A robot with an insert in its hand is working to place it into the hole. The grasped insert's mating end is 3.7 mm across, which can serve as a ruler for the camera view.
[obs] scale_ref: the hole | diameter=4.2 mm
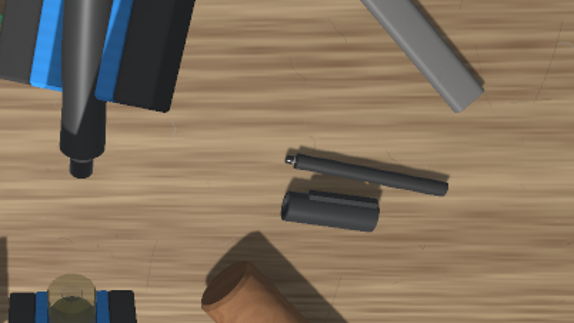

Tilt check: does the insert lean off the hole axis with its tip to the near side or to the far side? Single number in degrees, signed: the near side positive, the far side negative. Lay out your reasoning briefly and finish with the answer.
If it were straight, the insert would be seen about 46° from end-on
It's seen about 54° from end-on
Its rear end leans 54 - 46 = 8° to the far side, so its tip points to the near side
So: 8

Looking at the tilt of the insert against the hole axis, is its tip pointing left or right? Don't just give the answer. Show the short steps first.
Tip at (81, 171)
20 mm back along its center line: (86, 50)
If it were straight, that would be at (81, 61)
The difference has a component of 6.2 px right
At about 7.39 px/mm, that's 6.2 / 7.39 = 0.8 mm
Its rear end leans asin(0.8 / 20) = 2° that way, so its tip points left
So: Left

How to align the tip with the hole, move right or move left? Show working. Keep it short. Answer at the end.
Tip at (81, 171), hole at (71, 292)
Gap along the axis ≈ 32.6 mm
Pushed straight in, it lands at (81, 294)
Its miss has a component of 9.5 px right
Scale that way ≈ 5.07 px/mm
Offset = 9.5 / 5.07 = 1.9 mm
So: Left
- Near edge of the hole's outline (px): (71, 301)
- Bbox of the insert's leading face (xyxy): [69, 165, 92, 179]
